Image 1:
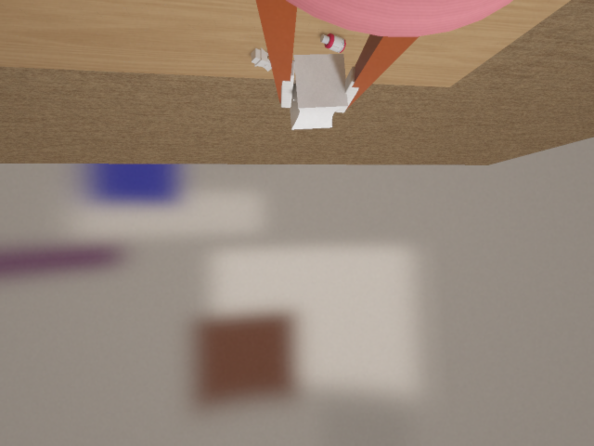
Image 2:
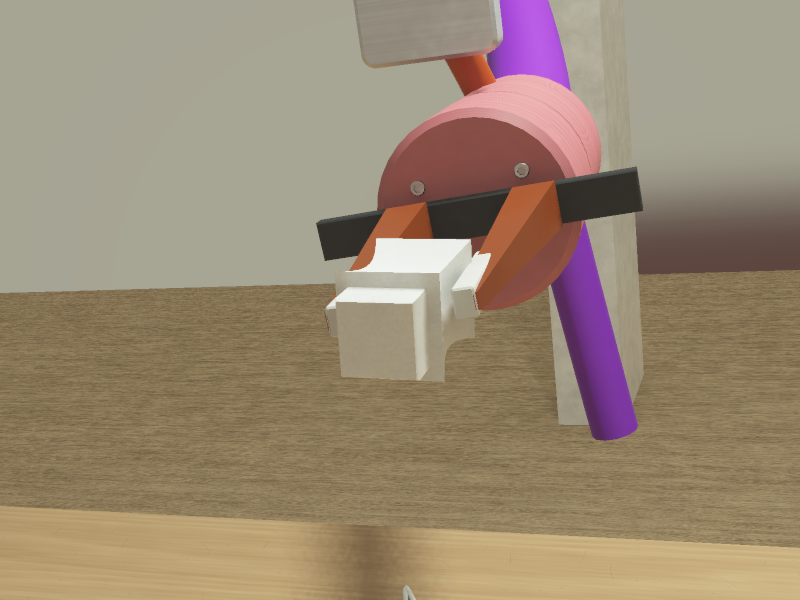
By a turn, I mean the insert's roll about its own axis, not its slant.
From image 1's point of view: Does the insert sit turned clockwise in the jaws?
No
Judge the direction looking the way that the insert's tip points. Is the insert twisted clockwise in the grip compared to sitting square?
No
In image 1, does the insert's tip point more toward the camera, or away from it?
Away
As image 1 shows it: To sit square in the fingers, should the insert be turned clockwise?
Yes
